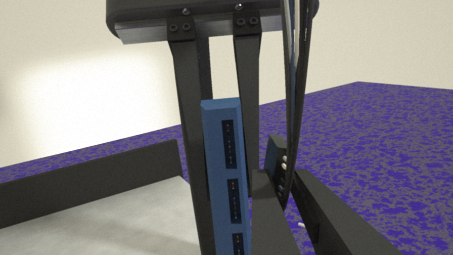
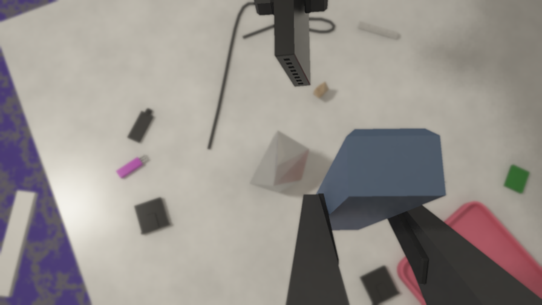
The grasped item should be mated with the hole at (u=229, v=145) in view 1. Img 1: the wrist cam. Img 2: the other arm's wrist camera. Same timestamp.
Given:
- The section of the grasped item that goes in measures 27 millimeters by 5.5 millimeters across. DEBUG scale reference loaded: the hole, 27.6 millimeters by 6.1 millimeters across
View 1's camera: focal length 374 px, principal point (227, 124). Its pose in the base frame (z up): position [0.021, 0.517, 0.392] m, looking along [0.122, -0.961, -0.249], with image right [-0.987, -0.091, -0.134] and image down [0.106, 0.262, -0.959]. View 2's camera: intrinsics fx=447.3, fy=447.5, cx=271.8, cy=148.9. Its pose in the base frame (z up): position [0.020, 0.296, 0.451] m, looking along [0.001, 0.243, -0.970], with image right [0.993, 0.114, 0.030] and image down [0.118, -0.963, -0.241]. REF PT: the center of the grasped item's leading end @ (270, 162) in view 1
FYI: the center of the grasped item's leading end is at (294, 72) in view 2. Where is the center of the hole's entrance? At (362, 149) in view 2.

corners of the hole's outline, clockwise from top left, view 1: (221, 120), (233, 119), (237, 168), (225, 169)
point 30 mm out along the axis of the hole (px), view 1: (231, 164)
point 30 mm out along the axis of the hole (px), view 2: (356, 49)
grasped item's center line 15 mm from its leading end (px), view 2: (293, 24)
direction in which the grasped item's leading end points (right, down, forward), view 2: [0.01, 0.98, -0.18]
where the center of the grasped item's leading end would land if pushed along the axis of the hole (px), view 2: (295, 152)
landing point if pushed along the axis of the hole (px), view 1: (263, 146)

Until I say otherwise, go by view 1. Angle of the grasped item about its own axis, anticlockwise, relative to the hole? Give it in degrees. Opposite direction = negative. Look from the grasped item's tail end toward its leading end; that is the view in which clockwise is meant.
-13

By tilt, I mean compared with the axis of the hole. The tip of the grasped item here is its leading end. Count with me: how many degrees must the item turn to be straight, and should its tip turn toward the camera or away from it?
4 degrees, toward the camera.

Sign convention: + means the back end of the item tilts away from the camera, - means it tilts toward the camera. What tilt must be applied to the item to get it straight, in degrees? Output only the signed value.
+4

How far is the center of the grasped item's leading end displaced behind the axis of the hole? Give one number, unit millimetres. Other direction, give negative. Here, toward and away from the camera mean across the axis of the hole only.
5.7

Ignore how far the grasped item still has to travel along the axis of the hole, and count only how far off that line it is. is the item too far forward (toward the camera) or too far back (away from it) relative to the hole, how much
too far back, 5.7 mm

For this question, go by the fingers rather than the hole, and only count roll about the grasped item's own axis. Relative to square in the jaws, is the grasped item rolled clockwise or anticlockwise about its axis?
clockwise
